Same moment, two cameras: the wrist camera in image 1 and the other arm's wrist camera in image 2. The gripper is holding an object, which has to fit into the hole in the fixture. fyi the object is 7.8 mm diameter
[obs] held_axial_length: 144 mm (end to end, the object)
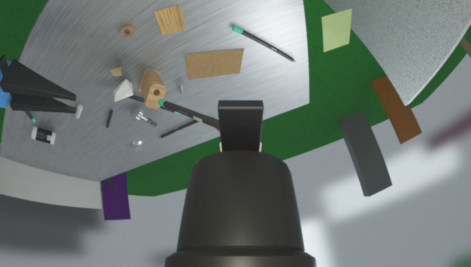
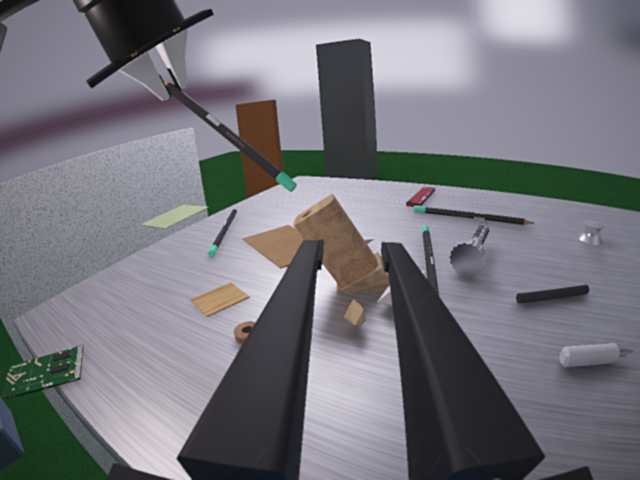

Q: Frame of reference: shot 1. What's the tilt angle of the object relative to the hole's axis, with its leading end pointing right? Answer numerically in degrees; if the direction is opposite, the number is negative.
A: -20
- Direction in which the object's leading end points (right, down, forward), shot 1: [-0.78, -0.29, 0.56]
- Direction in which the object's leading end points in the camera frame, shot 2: [0.76, 0.64, 0.03]
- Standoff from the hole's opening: 19 mm
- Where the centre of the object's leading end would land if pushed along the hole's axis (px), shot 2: [310, 210]
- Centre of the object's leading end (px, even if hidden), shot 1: [159, 101]
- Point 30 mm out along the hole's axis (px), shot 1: [161, 102]
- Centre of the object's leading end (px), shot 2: [294, 188]
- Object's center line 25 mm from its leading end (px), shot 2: [267, 166]
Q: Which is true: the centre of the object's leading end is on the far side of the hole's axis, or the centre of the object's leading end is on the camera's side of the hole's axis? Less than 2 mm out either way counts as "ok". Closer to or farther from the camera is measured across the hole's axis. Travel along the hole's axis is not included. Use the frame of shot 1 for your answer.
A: Far side
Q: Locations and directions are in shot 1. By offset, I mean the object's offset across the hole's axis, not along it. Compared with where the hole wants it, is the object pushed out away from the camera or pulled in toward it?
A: Pushed out
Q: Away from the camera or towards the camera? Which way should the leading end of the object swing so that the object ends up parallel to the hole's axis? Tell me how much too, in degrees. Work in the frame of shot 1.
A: 6° towards
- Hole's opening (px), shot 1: [156, 92]
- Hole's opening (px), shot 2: [306, 213]
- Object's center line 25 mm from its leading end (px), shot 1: [170, 105]
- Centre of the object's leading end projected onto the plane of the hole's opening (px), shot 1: [157, 95]
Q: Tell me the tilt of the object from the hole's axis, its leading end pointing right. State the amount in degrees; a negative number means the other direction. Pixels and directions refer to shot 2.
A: 14
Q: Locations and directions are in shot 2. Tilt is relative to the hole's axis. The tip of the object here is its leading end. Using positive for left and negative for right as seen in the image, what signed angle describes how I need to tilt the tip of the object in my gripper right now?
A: 14°
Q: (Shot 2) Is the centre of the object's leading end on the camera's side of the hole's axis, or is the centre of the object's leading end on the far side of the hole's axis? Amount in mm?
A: 1 mm to the far side
